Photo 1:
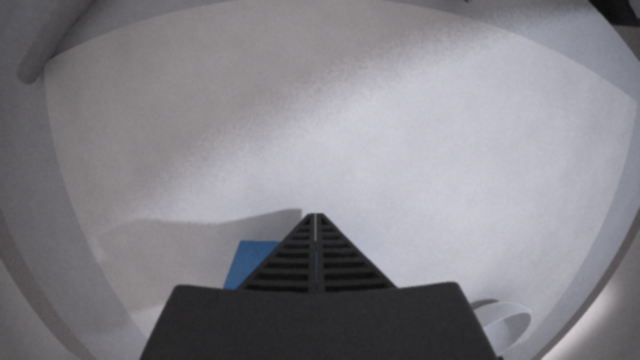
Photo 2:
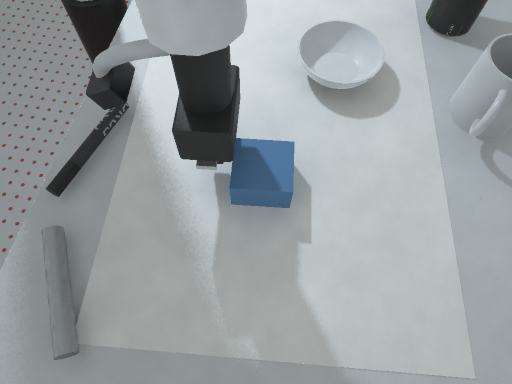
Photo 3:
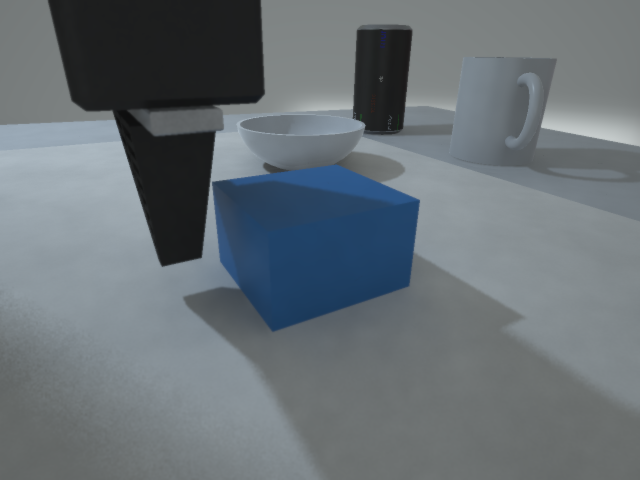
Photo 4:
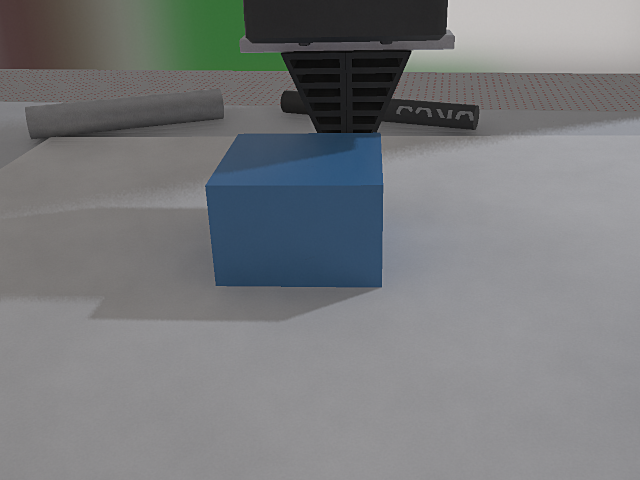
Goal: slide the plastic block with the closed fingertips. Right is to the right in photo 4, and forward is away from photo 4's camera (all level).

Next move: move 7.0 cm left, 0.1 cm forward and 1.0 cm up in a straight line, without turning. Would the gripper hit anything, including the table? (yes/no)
no
